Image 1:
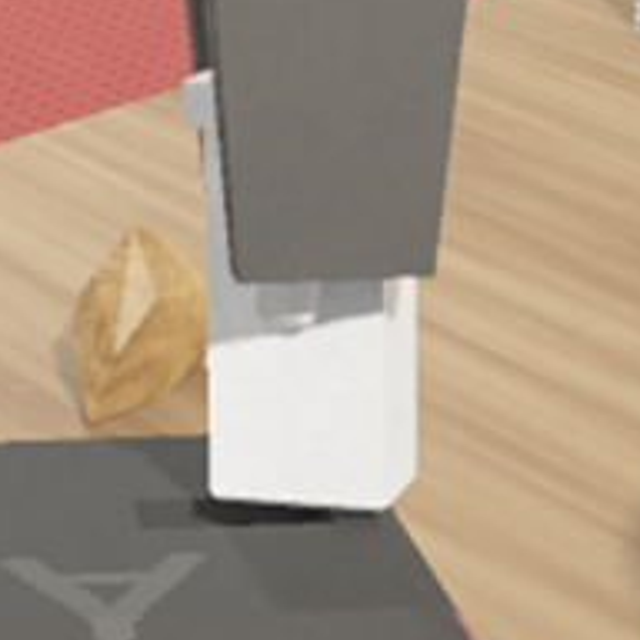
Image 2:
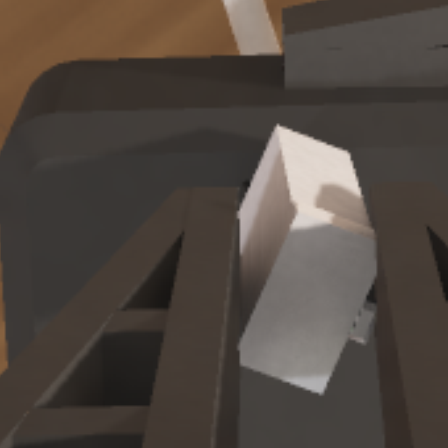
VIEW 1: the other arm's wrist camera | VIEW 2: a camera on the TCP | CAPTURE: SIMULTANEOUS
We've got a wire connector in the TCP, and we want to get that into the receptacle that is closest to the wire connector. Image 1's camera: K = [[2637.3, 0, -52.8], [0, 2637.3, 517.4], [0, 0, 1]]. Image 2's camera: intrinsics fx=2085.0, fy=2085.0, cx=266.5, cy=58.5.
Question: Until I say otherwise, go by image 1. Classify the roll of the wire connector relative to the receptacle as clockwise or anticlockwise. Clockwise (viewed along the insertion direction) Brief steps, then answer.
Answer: Across its tip, its midline runs from (231,484) to (400,497)
Matched to the receptacle, that would run from (226,495) to (402,486)
So it's rolled about 25° clockwise
Answer: Clockwise

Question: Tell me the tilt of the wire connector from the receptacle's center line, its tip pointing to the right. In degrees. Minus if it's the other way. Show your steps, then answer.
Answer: Tip at (314,491)
10 mm back along its center line: (311,275)
If it were straight, that would be at (313,272)
The difference has a component of 2.5 px to the left
At about 22.72 px/mm, that's 2.5 / 22.72 = 0.1 mm
Its back end leans asin(0.1 / 10) = 1° that way, so its tip points to the right
Answer: 1

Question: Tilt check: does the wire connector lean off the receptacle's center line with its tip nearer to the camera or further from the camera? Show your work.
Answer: Tip at (314,491)
10 mm back along its center line: (311,275)
If it were straight, that would be at (313,272)
The difference has a component of 2.2 px nearer to the camera
At about 3.45 px/mm, that's 2.2 / 3.45 = 0.6 mm
Its back end leans asin(0.6 / 10) = 3° that way, so its tip points further from the camera
Answer: Further

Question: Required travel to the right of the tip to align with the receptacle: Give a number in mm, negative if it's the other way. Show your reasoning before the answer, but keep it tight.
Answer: Tip at (314,491), receptacle at (232,511)
Gap along the axis ≈ 0.8 mm
Pushed straight in, it lands at (314,508)
Its miss has a component of 82.5 px to the right
Scale that way ≈ 22.12 px/mm
Offset = 82.5 / 22.12 = 3.7 mm
Answer: -3.7

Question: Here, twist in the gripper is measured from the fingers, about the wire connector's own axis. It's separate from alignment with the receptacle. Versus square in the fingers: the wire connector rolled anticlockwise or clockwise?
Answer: Clockwise
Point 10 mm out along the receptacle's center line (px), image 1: (229,293)
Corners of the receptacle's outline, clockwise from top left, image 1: (133,499), (319,493), (335,523), (140,529)
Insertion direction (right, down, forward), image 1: [0.04, 0.97, 0.24]
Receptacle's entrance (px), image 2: (288,243)
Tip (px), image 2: (288,192)
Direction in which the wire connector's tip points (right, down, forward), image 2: [-0.05, -0.26, 0.96]
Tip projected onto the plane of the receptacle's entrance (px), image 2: (288,188)

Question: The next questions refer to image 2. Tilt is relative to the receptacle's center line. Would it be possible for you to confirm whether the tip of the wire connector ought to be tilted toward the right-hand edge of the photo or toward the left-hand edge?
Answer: It ought to be tilted toward the right-hand edge.

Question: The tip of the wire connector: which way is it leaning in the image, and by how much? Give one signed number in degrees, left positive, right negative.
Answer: 4°
